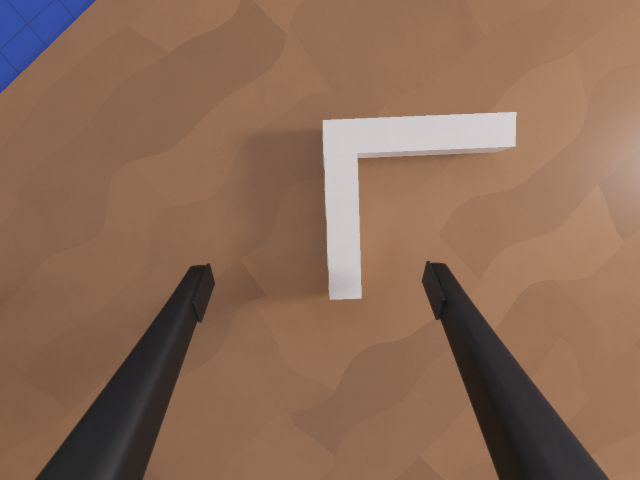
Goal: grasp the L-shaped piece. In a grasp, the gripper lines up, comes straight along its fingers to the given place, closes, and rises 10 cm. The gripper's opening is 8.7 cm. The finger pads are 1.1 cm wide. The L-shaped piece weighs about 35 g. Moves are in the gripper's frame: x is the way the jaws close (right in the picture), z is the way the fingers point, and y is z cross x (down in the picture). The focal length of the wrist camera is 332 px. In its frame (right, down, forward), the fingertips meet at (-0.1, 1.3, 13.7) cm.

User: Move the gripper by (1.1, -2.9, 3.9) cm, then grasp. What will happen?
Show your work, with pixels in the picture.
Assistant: Open fingertips: (246, 167) and (437, 165)
Their height above the table: 1.4 cm
Way in: clear.
The fingers overlap it by 0.7 cm from their tips.
Width at the pads: 1.4 cm
Once gripped, the pads press on it head-on.
Weight: about 35 g
Center of mass: (381, 177)
The pads can hold that.
Answer: It's held firmly, and lifts cleanly.

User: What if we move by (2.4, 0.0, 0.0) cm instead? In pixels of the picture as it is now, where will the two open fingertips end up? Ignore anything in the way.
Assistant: (271, 272) and (482, 270)

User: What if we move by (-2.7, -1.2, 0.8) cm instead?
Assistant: (145, 237) and (357, 235)
